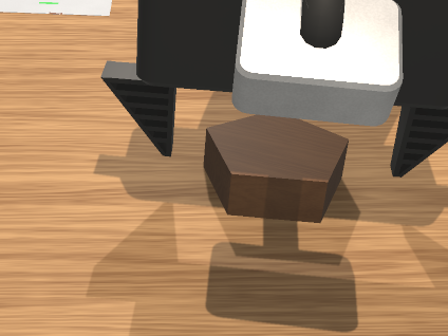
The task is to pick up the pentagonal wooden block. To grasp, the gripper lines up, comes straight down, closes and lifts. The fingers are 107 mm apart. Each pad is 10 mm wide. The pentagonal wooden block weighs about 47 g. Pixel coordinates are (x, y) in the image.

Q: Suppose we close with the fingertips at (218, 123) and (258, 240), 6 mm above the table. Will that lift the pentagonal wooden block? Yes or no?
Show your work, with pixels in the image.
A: Way in: clear.
The fingers overlap it by 17 mm from their tips.
Width at the pads: 55 mm
Once gripped, the pads press on it about 20° from head-on.
Weight: about 47 g
Center of mass: (275, 165), 20 mm horizontally from the middle of where it's gripped
The pads can hold that.
Answer: Yes
